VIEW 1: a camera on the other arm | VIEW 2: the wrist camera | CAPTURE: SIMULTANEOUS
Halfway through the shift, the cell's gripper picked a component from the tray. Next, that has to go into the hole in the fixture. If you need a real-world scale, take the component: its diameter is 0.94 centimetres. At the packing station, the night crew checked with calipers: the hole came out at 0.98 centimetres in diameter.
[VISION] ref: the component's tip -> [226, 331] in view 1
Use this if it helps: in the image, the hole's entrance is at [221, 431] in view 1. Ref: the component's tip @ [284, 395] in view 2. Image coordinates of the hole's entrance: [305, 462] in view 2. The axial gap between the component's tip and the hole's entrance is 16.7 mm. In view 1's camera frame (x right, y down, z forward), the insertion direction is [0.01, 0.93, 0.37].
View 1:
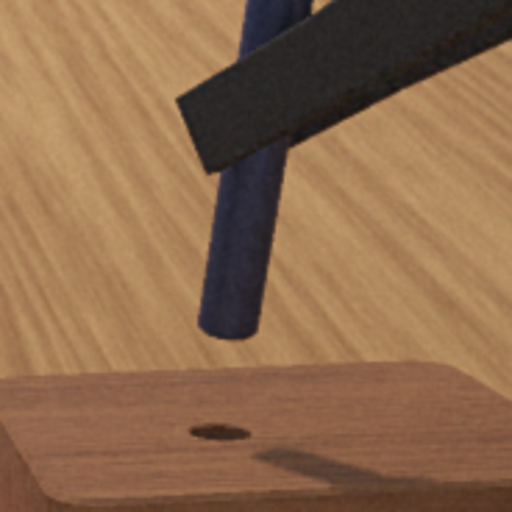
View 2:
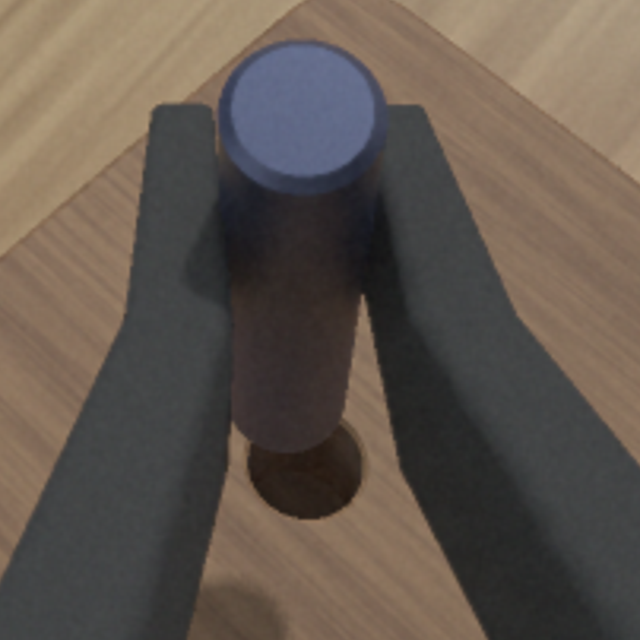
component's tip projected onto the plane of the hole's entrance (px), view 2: [271, 482]
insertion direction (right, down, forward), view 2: [0.02, 0.59, 0.80]

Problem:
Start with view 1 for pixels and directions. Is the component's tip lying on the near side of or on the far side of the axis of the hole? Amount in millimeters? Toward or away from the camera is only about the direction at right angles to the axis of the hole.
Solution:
3.5 mm to the near side

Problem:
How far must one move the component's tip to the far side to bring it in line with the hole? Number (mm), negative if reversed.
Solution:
3.5
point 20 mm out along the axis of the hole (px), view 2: [325, 356]
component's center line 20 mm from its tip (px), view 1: [247, 203]

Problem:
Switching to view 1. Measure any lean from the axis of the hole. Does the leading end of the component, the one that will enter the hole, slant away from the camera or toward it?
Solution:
away

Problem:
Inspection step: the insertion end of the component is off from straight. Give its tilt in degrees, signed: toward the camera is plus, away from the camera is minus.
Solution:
-7°

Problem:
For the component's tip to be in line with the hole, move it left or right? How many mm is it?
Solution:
0.1 mm left
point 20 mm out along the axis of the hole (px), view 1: [227, 305]
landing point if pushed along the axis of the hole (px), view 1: [222, 437]

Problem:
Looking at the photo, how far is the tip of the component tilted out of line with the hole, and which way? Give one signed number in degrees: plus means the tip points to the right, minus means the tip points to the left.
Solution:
-6°

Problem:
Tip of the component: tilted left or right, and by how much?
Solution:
Left by 6°

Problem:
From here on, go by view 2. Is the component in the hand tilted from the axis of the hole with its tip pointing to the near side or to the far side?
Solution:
far side

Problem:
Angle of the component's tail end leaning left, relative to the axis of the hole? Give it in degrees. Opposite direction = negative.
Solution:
1
